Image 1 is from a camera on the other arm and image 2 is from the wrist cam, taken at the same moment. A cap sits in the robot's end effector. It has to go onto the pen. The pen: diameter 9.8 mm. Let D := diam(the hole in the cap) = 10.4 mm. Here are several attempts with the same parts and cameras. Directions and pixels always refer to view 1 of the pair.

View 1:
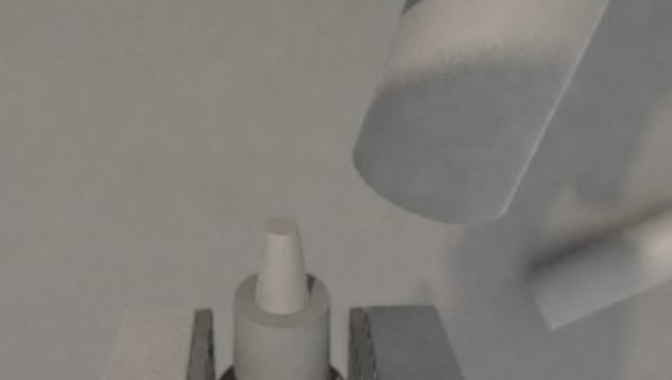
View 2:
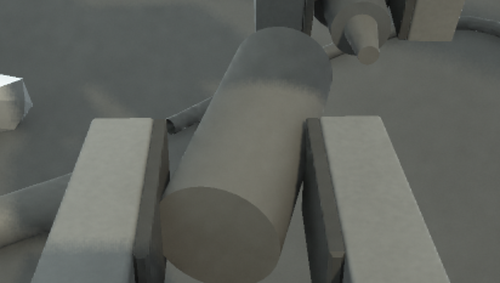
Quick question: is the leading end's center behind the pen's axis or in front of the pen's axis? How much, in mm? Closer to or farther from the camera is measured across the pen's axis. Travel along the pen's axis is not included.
2 mm behind
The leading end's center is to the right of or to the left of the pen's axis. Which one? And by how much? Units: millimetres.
12 mm right
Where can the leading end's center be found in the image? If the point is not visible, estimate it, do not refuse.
(428, 180)

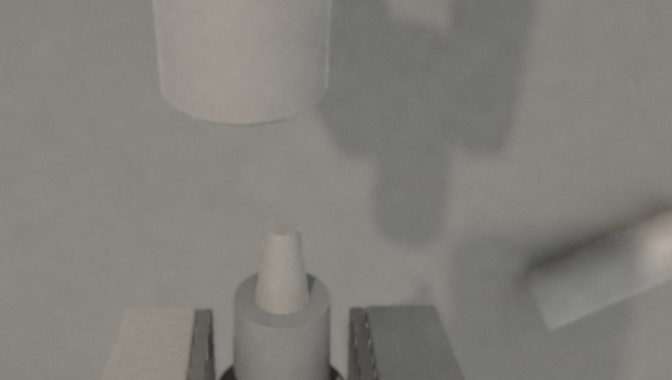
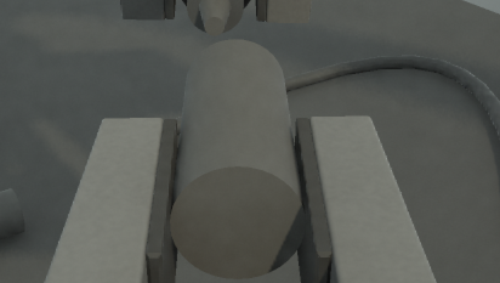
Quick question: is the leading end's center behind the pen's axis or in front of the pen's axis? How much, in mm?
4 mm behind
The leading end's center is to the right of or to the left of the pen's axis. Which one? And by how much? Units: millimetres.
3 mm left
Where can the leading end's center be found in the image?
(244, 85)

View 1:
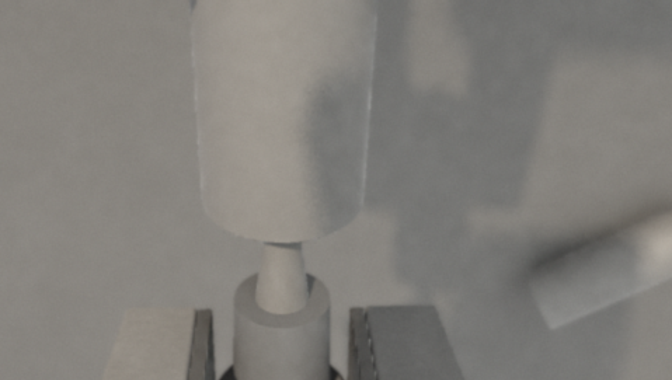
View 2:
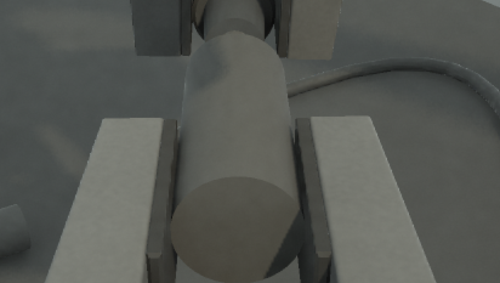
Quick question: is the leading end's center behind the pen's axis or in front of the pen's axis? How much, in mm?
0 mm
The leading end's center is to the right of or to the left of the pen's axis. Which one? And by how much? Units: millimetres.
0 mm
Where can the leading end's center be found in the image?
(282, 199)
